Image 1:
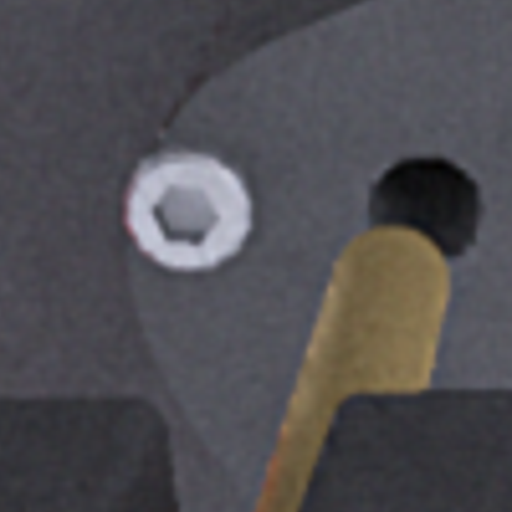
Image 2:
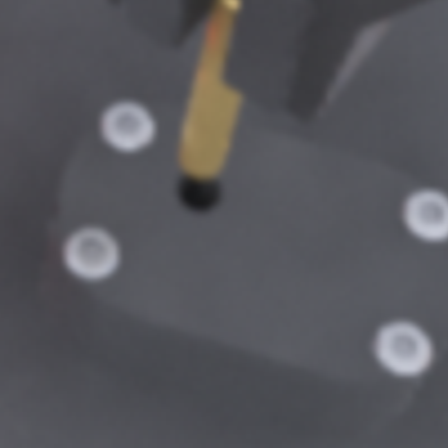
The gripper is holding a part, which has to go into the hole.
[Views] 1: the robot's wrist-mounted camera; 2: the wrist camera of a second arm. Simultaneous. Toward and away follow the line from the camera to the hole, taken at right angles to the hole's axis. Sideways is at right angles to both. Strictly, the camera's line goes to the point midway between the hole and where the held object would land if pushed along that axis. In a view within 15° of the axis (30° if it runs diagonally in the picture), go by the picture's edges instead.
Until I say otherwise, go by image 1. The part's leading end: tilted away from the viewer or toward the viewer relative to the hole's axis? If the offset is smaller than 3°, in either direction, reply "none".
none

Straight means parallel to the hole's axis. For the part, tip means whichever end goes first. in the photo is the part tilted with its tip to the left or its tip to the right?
right

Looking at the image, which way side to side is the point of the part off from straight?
Right

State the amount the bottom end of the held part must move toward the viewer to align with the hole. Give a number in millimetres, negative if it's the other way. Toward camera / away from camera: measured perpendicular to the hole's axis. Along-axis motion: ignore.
+0.4
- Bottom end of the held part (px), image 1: (392, 277)
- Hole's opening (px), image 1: (425, 210)
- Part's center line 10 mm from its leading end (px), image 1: (365, 375)
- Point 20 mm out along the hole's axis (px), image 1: (394, 398)
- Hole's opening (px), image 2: (199, 190)
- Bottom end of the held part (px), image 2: (200, 159)
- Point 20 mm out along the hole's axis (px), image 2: (225, 114)
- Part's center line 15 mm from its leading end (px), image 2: (216, 97)
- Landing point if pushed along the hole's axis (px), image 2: (191, 186)
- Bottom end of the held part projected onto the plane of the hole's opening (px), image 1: (404, 214)
